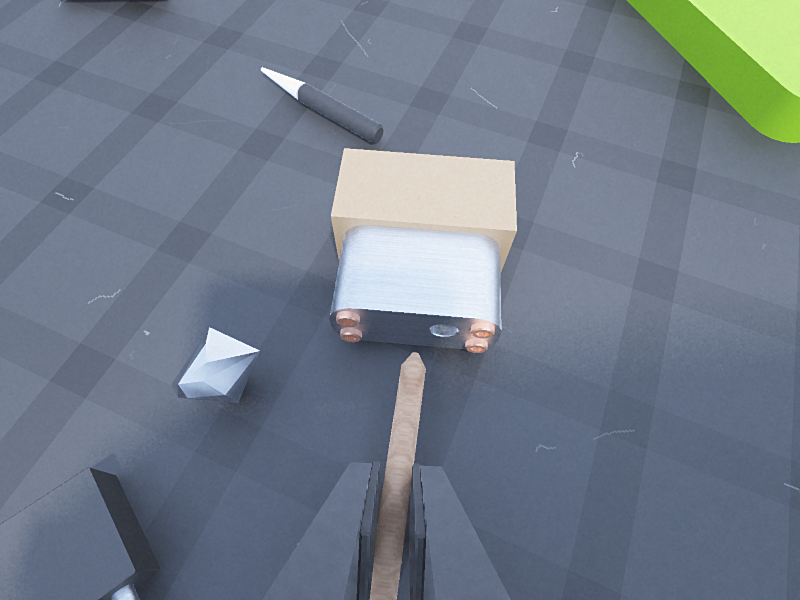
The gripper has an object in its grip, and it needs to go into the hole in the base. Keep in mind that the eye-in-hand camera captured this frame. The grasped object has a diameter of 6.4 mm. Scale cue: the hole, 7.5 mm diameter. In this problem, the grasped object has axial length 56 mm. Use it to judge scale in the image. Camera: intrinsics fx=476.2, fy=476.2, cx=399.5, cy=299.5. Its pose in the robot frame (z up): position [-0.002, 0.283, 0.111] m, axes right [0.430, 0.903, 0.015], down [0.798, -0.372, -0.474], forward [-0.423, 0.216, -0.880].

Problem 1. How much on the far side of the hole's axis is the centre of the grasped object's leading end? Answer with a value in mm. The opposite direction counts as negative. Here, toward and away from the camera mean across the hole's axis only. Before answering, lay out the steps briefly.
Tip at (415, 353), hole at (443, 330)
Gap along the axis ≈ 8.4 mm
Pushed straight in, it lands at (417, 325)
Its miss has a component of 3.7 px toward the camera
Scale that way ≈ 1.56 px/mm
Offset = 3.7 / 1.56 = 2.4 mm
Answer: -2.4
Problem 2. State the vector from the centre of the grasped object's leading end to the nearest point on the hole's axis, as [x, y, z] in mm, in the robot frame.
[3.7, 6.3, -2.0]
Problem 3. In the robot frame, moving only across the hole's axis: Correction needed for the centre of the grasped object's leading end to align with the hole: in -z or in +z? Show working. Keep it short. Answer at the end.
Move right ≈ 7.2 mm, along [0.51, 0.86, 0.05]
Move away from the camera ≈ 2.4 mm, along [0.02, 0.04, -1.00]
z: 7.2 × 0.05 + 2.4 × -1.0 = -2.0 mm
Answer: -z
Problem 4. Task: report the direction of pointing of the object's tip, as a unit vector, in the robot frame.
[-0.83, 0.56, 0.00]
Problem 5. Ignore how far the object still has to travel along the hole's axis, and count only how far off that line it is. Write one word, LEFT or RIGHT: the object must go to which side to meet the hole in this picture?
RIGHT
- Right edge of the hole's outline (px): (457, 331)
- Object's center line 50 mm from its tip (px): (385, 569)
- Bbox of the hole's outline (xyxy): [430, 324, 457, 336]
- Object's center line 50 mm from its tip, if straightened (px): (398, 571)
